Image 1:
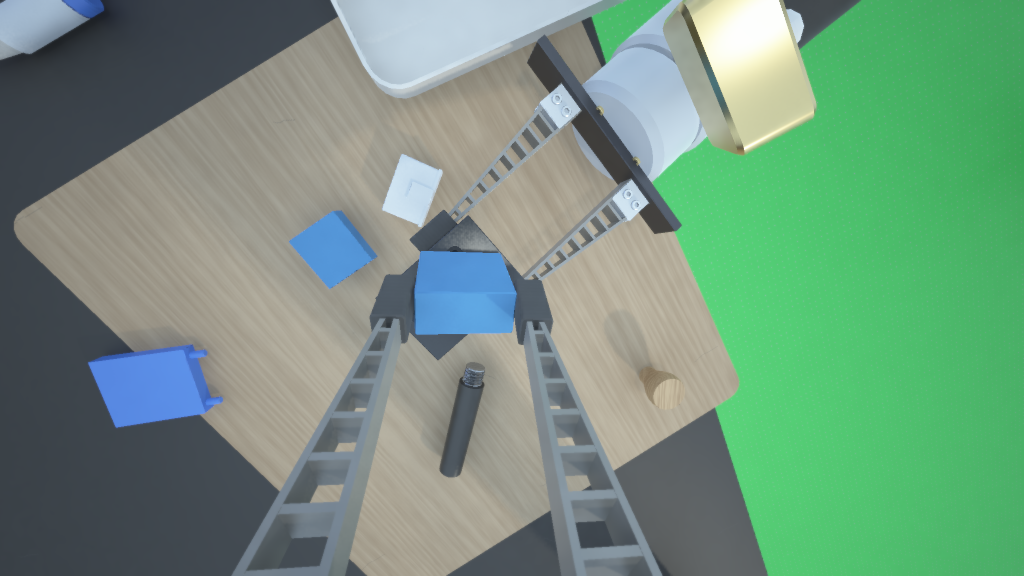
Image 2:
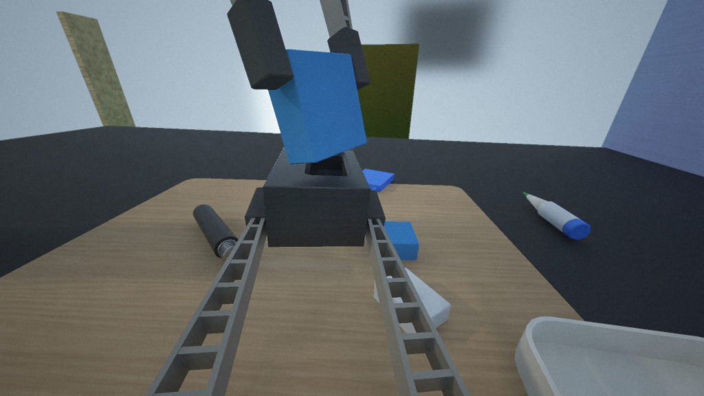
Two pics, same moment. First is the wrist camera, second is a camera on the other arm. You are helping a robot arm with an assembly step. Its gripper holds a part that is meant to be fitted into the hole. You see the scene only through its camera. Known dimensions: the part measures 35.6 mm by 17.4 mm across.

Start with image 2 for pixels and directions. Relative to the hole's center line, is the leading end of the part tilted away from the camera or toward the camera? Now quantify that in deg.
toward, 9°
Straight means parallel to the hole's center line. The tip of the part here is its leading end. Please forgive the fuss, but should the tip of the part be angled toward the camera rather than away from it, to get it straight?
No
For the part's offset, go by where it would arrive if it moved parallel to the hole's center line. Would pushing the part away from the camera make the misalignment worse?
No
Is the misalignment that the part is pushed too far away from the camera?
No
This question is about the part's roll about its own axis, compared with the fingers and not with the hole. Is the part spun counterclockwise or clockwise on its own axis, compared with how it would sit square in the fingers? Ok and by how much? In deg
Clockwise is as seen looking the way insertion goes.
clockwise, 1°
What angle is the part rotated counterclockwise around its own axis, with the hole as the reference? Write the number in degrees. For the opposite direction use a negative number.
-44
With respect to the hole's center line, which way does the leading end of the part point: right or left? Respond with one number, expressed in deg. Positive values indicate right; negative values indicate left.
16
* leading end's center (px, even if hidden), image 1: (460, 269)
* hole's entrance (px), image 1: (439, 288)
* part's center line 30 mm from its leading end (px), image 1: (464, 301)
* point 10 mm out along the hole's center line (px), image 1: (438, 292)
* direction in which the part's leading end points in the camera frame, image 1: [-0.17, -0.45, 0.88]
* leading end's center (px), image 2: (330, 153)
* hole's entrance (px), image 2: (327, 161)
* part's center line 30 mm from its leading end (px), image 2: (314, 82)
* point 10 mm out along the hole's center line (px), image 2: (328, 142)
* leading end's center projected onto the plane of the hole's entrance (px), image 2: (330, 171)
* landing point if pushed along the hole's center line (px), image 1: (461, 267)
